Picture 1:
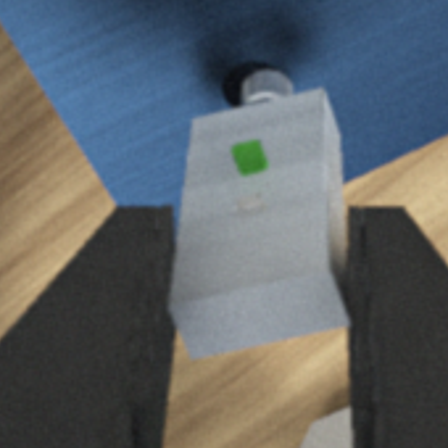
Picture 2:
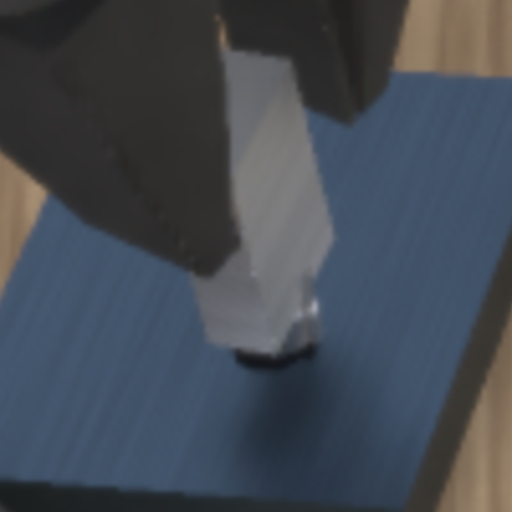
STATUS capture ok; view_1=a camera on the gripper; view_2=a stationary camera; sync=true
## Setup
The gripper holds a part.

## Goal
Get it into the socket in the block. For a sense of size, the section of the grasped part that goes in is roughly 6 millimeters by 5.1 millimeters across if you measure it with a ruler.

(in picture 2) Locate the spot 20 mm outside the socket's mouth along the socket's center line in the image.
(235, 149)
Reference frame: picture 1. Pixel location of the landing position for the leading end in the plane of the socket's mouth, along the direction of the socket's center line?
(267, 87)
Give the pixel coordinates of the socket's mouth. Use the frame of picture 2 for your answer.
(269, 347)
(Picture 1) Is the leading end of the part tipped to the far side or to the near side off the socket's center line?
Near side
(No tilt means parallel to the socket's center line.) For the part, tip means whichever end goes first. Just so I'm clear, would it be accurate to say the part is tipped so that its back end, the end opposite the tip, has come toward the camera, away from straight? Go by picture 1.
No
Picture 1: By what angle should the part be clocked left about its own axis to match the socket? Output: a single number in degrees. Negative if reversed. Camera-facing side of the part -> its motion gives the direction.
7
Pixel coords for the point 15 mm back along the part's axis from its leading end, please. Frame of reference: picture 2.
(249, 205)
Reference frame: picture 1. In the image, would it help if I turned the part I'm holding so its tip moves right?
No
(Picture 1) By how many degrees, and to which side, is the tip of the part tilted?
9° to the right
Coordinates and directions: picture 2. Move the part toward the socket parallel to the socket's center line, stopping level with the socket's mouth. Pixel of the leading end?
(283, 337)
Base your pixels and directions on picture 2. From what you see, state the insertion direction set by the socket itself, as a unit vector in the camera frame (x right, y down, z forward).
[0.08, 0.77, 0.64]
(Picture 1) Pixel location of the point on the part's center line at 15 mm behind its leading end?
(263, 209)
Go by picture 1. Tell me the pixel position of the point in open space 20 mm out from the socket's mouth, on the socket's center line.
(276, 238)
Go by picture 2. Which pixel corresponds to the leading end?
(283, 332)
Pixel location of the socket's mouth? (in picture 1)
(251, 87)
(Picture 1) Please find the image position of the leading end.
(267, 90)
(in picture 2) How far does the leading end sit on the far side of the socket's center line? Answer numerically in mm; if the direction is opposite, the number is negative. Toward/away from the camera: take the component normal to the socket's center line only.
1.0
